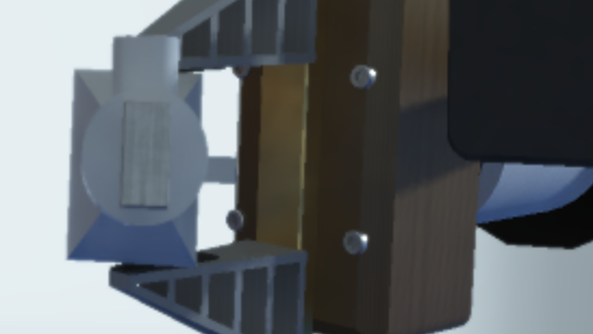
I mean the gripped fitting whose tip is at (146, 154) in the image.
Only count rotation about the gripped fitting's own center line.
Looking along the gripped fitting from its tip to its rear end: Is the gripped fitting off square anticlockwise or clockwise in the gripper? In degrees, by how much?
1° clockwise
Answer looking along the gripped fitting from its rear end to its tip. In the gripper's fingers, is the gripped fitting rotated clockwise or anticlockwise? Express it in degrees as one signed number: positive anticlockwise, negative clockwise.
1
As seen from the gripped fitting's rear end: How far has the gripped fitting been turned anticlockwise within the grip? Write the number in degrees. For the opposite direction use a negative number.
1
